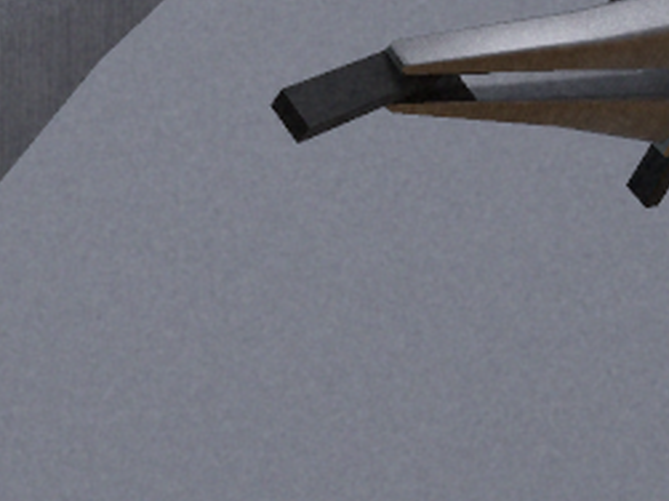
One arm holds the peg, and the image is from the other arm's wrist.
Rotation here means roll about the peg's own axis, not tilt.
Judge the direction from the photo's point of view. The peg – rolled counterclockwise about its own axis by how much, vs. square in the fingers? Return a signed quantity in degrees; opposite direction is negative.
-13
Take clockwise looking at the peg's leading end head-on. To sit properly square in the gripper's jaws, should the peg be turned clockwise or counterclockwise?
counterclockwise
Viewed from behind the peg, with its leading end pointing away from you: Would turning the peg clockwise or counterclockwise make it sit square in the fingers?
clockwise
